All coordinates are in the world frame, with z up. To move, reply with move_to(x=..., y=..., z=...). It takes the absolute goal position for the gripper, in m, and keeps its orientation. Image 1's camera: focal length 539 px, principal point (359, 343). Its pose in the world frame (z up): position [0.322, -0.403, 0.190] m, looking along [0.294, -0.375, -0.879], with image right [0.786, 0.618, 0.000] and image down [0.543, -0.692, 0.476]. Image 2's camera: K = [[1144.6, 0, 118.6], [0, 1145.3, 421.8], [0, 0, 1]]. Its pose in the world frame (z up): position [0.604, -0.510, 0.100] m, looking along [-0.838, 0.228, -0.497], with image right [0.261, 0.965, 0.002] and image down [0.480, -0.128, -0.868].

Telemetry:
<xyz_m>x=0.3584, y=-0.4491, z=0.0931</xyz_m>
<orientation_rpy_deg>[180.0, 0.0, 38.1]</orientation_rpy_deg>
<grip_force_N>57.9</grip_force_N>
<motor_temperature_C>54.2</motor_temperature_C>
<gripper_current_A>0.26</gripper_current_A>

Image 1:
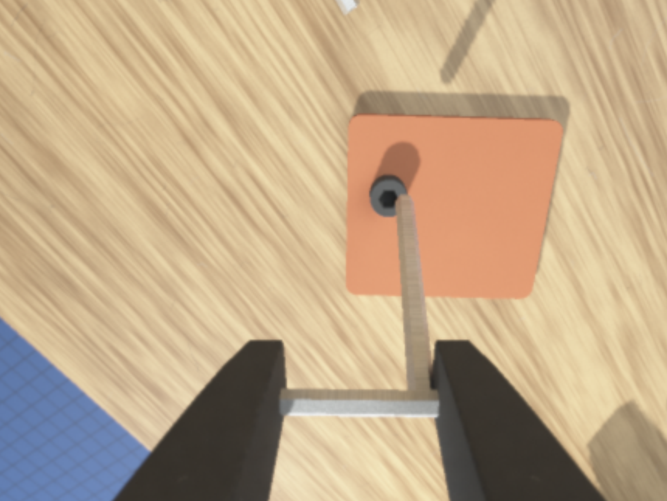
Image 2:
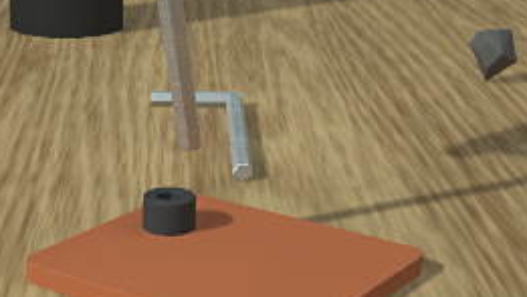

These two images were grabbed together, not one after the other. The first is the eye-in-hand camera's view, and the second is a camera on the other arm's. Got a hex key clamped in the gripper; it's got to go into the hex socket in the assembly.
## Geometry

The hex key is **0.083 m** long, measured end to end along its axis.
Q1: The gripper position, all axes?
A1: x=0.3584, y=-0.4491, z=0.0931

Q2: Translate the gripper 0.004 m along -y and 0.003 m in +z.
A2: move_to(x=0.3584, y=-0.4531, z=0.0961)
